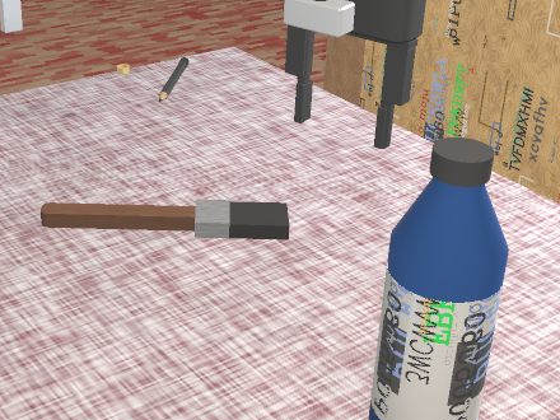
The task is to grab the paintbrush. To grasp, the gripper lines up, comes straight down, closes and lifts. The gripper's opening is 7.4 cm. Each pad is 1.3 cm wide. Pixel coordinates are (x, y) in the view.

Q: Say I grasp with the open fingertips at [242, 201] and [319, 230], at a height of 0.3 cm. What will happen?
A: It slips out as the fingers close.
